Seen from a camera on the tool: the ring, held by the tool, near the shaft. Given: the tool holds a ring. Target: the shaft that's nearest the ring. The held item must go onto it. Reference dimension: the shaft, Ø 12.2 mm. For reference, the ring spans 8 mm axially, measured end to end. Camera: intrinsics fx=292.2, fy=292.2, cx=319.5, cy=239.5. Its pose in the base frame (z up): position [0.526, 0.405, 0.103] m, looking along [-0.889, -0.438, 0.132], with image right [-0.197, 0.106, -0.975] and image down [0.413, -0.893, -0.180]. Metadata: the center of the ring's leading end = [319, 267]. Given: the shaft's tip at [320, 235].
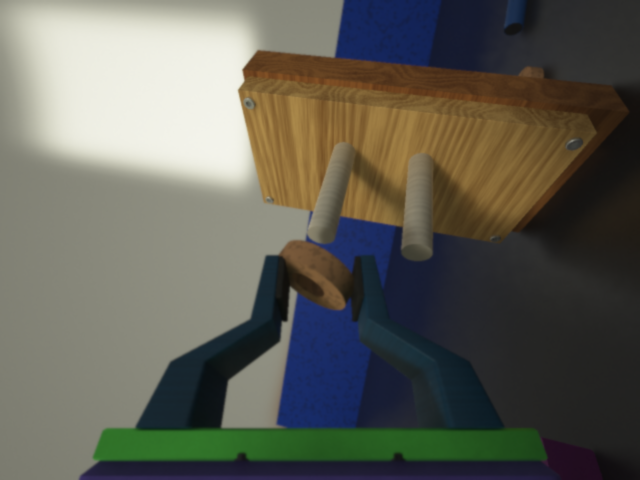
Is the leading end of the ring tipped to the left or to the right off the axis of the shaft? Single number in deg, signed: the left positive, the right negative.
-17
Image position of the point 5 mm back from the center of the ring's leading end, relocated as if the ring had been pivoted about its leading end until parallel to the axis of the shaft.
[316, 279]
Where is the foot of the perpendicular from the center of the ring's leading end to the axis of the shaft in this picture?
[309, 275]
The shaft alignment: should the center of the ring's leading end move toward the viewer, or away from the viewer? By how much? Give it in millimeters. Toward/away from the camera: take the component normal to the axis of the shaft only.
8 mm away
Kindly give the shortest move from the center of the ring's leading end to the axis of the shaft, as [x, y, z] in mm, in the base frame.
[-3.7, -6.7, 4.1]
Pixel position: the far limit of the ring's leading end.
[316, 281]
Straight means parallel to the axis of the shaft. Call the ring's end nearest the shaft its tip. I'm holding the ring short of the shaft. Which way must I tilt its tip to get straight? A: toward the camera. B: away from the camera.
B
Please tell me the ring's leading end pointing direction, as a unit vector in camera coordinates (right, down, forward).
[0.51, -0.72, 0.46]
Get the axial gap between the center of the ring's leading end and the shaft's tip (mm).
20
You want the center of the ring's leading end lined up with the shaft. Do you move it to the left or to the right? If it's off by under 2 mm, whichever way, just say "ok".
Left
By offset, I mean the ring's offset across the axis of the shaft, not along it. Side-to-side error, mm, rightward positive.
3 mm
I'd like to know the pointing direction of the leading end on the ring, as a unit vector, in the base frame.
[-0.81, 0.50, -0.31]
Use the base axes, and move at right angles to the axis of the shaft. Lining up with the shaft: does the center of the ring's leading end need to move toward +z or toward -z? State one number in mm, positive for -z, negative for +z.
-4
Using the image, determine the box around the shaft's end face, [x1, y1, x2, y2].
[307, 226, 334, 243]
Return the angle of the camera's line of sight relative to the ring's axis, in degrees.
67
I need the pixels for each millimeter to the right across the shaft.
2.3
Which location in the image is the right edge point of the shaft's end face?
[334, 239]
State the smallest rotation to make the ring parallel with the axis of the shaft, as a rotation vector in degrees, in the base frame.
[9, 16, 2]
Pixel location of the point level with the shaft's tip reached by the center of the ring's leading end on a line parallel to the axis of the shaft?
[330, 225]
